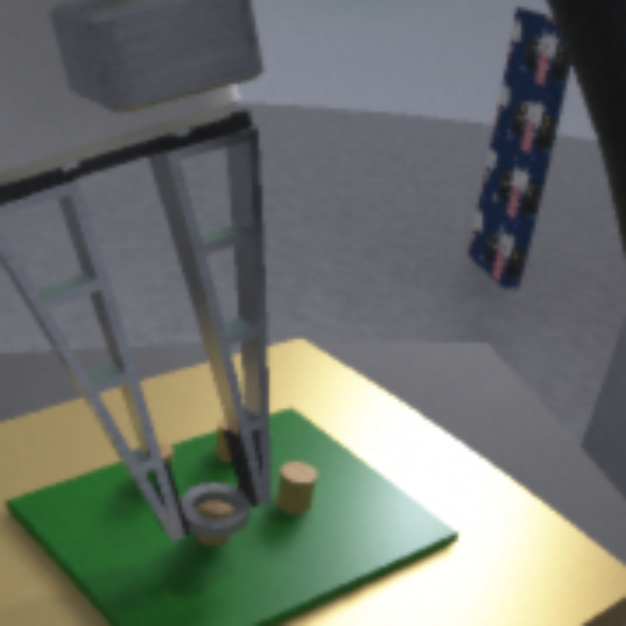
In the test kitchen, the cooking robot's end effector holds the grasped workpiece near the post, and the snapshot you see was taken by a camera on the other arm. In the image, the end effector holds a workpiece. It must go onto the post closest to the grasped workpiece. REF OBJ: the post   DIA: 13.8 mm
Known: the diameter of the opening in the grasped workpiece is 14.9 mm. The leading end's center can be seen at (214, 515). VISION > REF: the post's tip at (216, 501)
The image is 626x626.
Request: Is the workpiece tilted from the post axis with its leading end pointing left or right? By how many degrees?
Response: right, 5°
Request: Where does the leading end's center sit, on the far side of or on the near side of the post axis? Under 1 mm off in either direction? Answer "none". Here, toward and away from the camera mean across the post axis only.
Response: near side
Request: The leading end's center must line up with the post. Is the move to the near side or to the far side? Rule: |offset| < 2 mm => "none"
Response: far side
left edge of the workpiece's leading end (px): (180, 513)
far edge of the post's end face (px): (218, 490)
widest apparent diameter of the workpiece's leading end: 70 px
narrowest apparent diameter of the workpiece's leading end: 44 px
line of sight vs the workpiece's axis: 50°
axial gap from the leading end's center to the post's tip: 2.5 mm
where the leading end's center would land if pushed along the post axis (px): (214, 520)
